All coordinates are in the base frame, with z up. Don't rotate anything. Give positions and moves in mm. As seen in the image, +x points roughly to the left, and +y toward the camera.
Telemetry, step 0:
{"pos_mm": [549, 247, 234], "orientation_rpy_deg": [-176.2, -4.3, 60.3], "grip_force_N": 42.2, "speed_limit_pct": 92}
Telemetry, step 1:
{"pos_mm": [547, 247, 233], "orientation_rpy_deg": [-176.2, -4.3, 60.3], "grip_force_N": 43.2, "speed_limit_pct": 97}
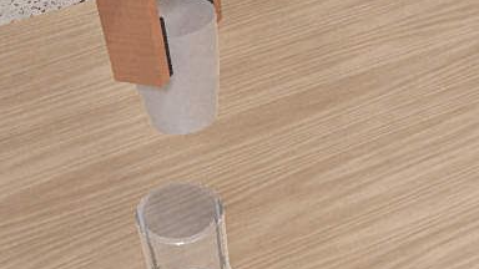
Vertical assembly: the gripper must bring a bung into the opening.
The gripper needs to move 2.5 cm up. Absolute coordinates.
[547, 247, 258]
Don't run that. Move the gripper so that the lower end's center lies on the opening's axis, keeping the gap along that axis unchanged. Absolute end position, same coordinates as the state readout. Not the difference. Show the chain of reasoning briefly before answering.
Now at [547, 247, 233]
Move by [6, -3, 0]
x: 547 + 6 = 553
y: 247 - 3 = 244
z: 233 + 0 = 233
Answer: [553, 244, 233]
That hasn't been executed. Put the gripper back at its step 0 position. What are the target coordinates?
[549, 247, 234]
